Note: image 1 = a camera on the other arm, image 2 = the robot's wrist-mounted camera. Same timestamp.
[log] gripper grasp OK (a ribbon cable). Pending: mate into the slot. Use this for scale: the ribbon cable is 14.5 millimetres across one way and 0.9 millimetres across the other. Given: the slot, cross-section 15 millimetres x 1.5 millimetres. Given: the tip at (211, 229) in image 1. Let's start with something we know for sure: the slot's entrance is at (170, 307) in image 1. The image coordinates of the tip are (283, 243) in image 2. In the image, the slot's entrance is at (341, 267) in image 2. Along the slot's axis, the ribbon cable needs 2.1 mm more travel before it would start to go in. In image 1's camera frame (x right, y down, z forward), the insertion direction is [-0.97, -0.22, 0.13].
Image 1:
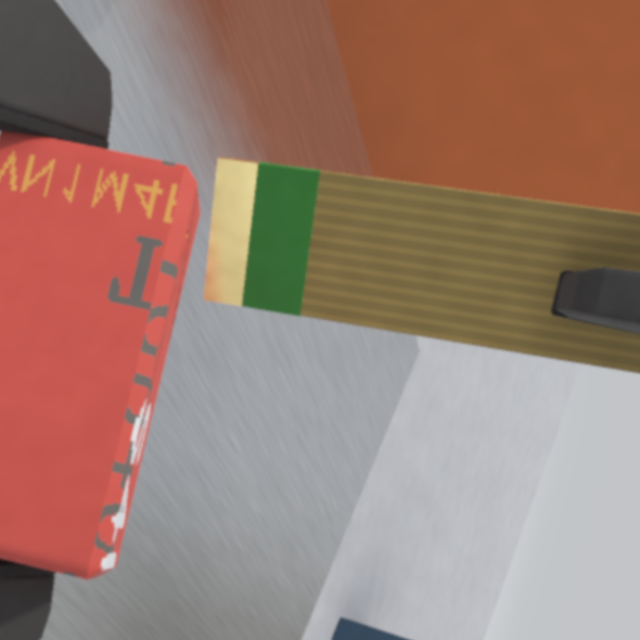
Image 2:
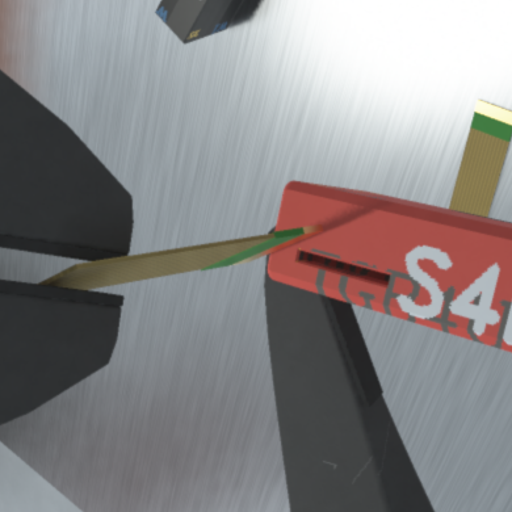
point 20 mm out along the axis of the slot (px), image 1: (372, 351)
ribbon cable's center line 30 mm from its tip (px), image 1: (524, 277)
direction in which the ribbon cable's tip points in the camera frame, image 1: [-0.94, -0.19, 0.28]
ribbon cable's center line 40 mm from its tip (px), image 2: (59, 281)
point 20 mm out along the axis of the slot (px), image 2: (248, 262)
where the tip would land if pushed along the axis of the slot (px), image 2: (292, 244)
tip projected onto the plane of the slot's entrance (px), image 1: (190, 225)

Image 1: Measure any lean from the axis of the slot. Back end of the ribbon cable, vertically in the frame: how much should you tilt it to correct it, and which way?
3°, down

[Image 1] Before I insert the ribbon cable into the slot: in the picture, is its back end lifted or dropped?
Lifted

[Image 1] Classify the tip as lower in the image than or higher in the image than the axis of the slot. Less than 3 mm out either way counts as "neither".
higher

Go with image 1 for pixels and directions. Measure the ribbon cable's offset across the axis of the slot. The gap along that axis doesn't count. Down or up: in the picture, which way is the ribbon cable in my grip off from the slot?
up

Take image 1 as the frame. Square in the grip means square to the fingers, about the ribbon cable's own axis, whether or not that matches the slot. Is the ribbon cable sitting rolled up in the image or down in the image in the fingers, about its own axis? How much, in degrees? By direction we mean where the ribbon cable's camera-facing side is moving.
down, 22°

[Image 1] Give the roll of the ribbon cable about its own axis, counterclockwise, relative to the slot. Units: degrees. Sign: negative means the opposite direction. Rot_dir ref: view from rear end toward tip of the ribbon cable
30

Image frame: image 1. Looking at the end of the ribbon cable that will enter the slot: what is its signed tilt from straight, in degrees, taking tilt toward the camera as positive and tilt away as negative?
-9°

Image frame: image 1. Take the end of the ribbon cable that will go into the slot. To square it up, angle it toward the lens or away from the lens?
Toward the lens

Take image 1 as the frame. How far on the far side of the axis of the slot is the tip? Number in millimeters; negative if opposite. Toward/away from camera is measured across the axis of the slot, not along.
3

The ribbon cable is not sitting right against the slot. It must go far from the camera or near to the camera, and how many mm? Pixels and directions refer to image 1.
Near to the camera, by 3 mm.

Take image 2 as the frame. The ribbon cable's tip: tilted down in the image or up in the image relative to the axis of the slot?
up

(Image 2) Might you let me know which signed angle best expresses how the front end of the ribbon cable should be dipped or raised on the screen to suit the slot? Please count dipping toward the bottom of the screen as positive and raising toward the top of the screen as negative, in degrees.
+9°
